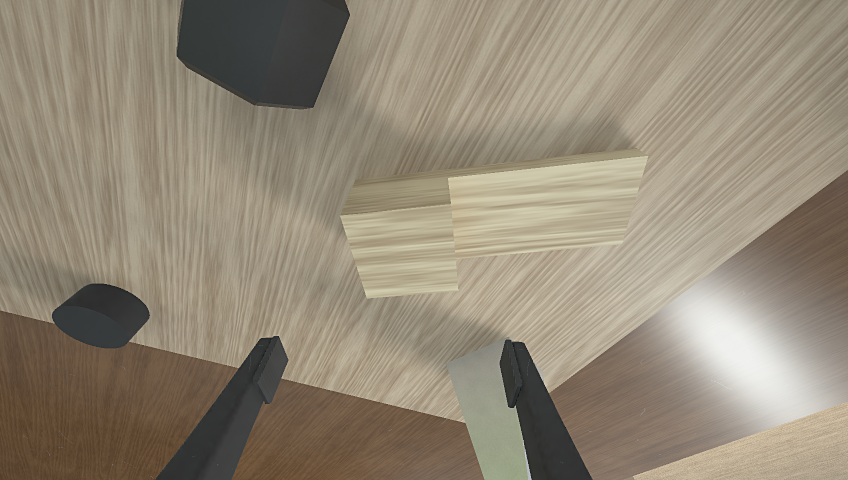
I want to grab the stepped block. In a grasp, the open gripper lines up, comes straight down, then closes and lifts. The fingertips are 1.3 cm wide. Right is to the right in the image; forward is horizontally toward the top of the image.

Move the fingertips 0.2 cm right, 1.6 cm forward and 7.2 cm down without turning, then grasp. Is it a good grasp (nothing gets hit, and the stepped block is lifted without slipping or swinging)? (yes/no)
yes

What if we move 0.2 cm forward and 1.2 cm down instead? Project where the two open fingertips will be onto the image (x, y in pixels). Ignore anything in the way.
(296, 315) and (496, 318)

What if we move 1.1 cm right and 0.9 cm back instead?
(321, 363) and (528, 367)

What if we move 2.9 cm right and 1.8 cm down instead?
(379, 307) and (571, 310)

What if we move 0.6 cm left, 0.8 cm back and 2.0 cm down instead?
(292, 316) and (474, 319)
